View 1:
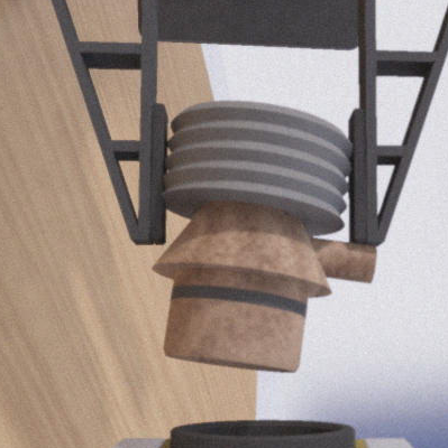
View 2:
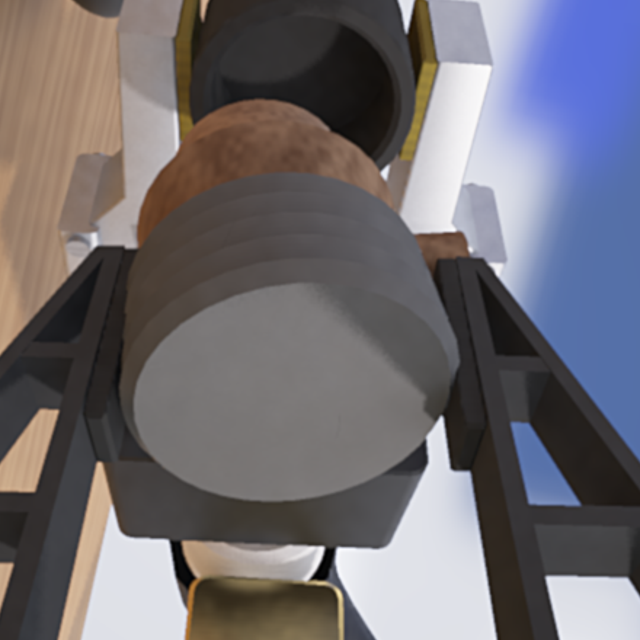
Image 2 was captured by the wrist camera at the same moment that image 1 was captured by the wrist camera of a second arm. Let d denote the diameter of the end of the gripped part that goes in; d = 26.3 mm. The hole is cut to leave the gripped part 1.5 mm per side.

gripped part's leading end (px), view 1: (230, 364)
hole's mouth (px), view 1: (263, 427)
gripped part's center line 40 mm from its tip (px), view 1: (259, 165)
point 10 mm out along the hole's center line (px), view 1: (263, 376)
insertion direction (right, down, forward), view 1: [0.00, 0.99, -0.11]
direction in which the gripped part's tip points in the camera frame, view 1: [-0.12, 0.97, -0.19]
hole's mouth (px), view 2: (302, 110)
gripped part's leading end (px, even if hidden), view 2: (258, 178)
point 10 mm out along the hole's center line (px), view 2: (301, 145)
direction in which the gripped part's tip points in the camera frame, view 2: [-0.13, -0.69, 0.72]
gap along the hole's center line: 12.4 mm
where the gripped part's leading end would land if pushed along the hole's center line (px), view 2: (262, 132)
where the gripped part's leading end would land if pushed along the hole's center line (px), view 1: (230, 430)
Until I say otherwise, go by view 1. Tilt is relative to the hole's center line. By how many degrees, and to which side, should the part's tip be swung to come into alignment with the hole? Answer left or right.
7.5 degrees, right
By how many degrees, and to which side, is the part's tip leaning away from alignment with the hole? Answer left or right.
7.5 degrees, left
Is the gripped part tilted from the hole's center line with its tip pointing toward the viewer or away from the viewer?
toward
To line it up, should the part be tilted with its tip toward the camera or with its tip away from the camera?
Tilt it 4.5° with its tip away from the camera.
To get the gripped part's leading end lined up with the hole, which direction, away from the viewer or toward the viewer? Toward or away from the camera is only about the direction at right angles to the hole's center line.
away
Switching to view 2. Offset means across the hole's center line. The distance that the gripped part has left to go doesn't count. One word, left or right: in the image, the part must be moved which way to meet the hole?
right
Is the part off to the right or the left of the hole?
It's off to the left.
